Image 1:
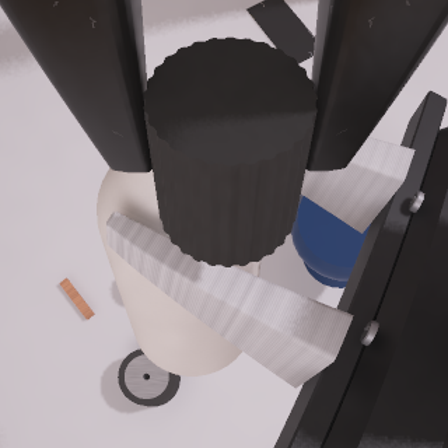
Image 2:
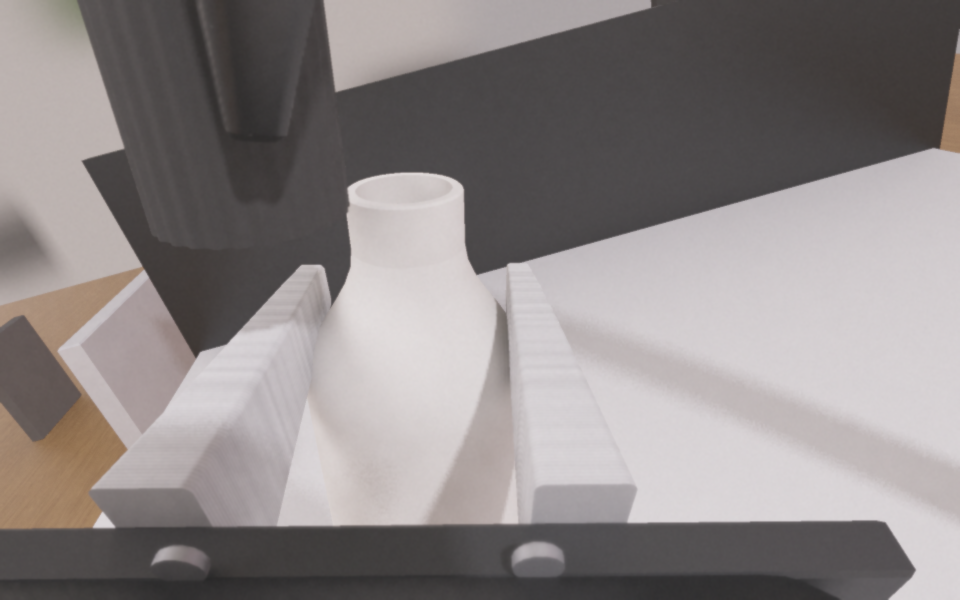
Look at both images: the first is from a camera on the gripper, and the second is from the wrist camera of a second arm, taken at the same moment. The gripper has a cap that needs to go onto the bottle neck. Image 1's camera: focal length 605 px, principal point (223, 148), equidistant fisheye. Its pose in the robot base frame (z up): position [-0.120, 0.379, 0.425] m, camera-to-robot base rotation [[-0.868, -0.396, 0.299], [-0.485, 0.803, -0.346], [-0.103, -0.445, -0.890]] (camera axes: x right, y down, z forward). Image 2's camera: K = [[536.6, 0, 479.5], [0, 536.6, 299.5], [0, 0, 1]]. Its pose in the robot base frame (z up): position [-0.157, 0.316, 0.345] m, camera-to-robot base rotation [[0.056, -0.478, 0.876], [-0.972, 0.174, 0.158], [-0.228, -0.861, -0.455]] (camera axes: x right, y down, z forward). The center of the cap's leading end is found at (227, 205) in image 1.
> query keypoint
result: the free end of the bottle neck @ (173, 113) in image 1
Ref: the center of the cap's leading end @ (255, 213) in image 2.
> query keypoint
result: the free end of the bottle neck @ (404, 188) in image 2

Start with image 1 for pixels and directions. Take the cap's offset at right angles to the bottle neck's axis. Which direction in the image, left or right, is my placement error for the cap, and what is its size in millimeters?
Right, 9.2 mm

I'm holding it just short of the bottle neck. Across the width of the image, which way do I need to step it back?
To the left.

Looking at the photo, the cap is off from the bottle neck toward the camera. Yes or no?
Yes

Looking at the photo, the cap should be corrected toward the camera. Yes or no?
No
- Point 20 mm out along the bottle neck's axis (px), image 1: (166, 37)
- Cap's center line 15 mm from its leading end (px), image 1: (229, 152)
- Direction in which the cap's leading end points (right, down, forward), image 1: [-0.01, 0.61, 0.79]
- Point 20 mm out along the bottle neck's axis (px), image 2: (393, 50)
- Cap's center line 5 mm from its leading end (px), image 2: (246, 173)
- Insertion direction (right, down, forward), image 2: [0.01, 0.88, 0.48]
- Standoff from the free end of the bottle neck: 2.9 mm
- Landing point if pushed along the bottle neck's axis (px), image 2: (260, 234)
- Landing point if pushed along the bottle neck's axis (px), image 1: (227, 214)

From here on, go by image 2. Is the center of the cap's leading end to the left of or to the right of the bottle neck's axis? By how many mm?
Left, 20.7 mm

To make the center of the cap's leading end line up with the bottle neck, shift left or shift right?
Right

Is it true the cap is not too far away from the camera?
Yes

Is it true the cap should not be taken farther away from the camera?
No
